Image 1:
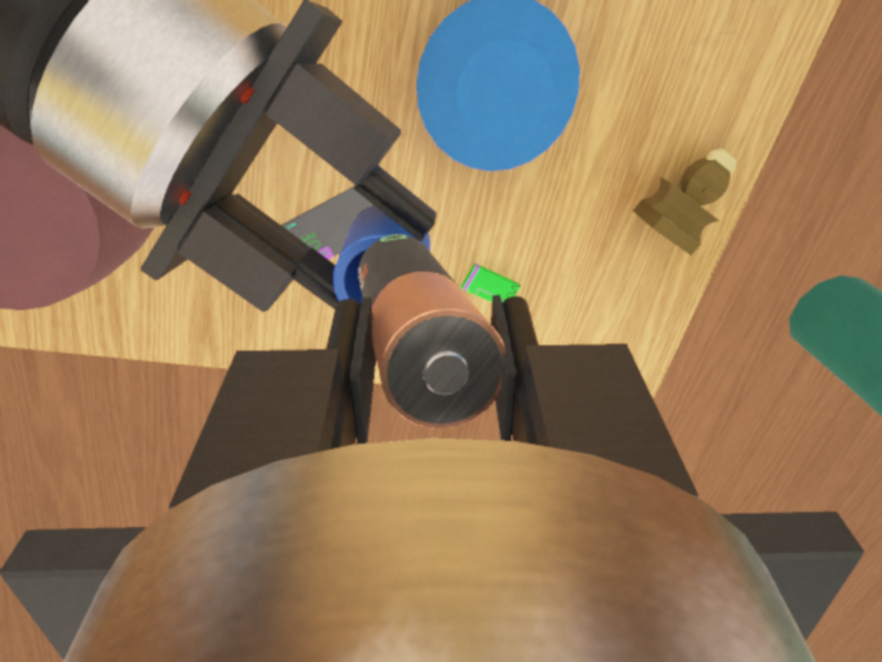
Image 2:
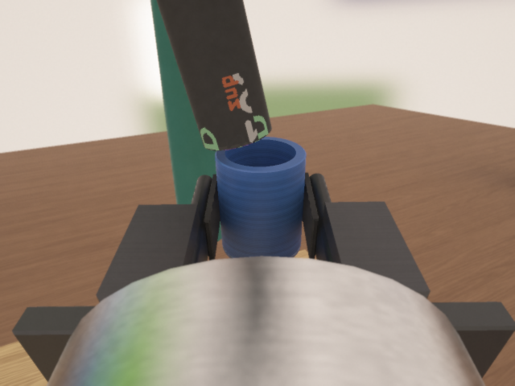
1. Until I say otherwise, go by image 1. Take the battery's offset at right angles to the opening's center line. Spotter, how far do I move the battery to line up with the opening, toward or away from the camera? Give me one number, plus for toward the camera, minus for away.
-5.6 mm
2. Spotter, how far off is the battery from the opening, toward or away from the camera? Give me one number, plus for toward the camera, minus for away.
+5.6 mm
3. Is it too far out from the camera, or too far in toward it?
Too far in toward the camera, 5.6 mm.
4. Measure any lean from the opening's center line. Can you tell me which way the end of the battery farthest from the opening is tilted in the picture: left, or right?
Right
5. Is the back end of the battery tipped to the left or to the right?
right
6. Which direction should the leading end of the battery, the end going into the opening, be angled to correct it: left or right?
right
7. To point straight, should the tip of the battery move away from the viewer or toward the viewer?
toward
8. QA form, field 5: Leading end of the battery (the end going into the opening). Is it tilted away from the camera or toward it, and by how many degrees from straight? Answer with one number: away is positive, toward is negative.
10.1°
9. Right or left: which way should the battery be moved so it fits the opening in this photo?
left
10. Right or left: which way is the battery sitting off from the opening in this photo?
right
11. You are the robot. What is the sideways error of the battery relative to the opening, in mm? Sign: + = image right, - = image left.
+3.8 mm
